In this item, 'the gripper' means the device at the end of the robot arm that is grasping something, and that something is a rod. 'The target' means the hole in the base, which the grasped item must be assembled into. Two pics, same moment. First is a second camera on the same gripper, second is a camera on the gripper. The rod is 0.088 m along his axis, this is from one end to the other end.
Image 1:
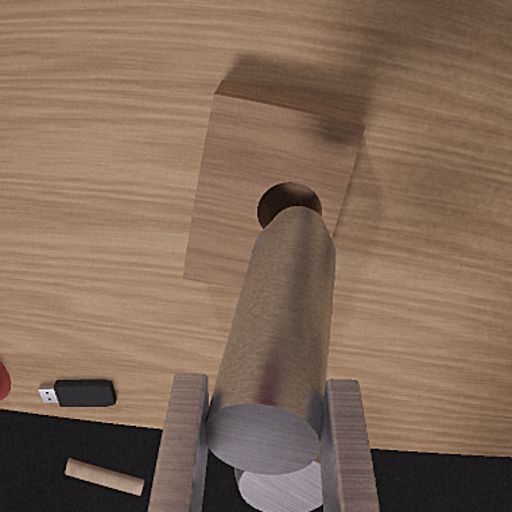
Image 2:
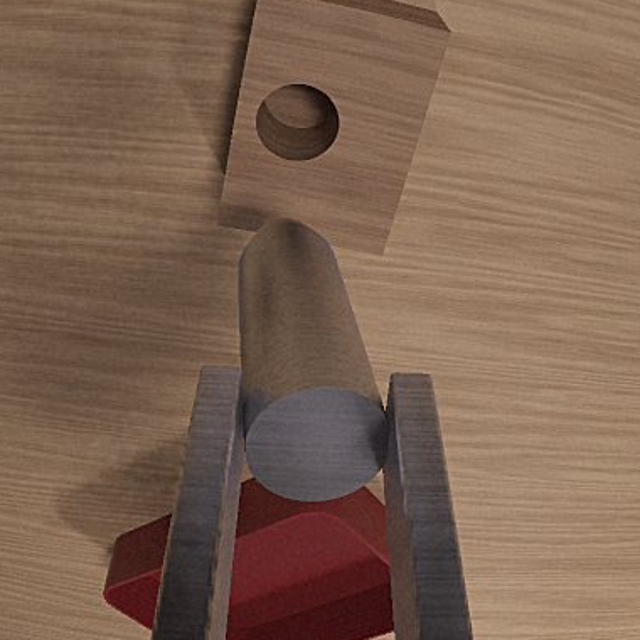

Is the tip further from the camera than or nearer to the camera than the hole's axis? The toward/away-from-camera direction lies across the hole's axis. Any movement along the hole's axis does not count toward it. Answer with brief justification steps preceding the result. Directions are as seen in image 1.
Image 1: tip at (299, 229), hole at (289, 212)
Image 2: tip at (283, 247), hole at (297, 123)
Let g be the gap along the axis, d the offset away from image 1's camera, and s the offset to the right in image 1
s ≈ 3.2 mm
In image 1 it looks 5.8 mm out along the axis: 0.39 g + 0.92 d - 0.02 s = 5.8
In image 2 it looks 35.0 mm out along the axis: 0.35 g - 0.92 d + 0.19 s = 35.0
Solving: g = 54.4 mm, d = -16.7 mm
Final answer: nearer
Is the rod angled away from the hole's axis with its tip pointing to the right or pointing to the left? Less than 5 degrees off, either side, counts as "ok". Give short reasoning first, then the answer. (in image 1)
Tip at (299, 229)
50 mm back along its center line: (281, 328)
If it were straight, that would be at (305, 310)
The difference has a component of 25.7 px to the left
At about 3.82 px/mm, that's 25.7 / 3.82 = 6.7 mm
Its back end leans asin(6.7 / 50) = 8° that way, so its tip points to the right
Final answer: right
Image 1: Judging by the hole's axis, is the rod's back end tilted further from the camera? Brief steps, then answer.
Tip at (299, 229)
50 mm back along its center line: (281, 328)
If it were straight, that would be at (305, 310)
The difference has a component of 17.5 px further from the camera
At about 3.16 px/mm, that's 17.5 / 3.16 = 5.5 mm
Its back end leans asin(5.5 / 50) = 6° that way, so its tip points nearer to the camera
Final answer: yes
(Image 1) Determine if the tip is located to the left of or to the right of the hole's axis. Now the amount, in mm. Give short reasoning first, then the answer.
Tip at (299, 229), hole at (289, 212)
Gap along the axis ≈ 54.2 mm
Pushed straight in, it lands at (295, 175)
Its miss has a component of 7.6 px to the right
Scale that way ≈ 2.35 px/mm
Offset = 7.6 / 2.35 = 3.2 mm
Final answer: right, 3.2 mm
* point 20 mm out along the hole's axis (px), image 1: (290, 231)
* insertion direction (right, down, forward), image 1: [-0.03, -0.62, 0.78]
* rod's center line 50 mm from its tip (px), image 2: (299, 337)
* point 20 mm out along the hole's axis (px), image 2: (294, 145)
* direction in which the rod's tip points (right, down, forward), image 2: [-0.15, -0.53, 0.84]
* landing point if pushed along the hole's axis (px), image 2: (292, 168)
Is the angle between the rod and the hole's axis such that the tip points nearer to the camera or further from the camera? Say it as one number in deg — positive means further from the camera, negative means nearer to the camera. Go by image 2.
8
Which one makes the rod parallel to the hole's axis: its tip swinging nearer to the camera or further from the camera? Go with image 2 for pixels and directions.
nearer
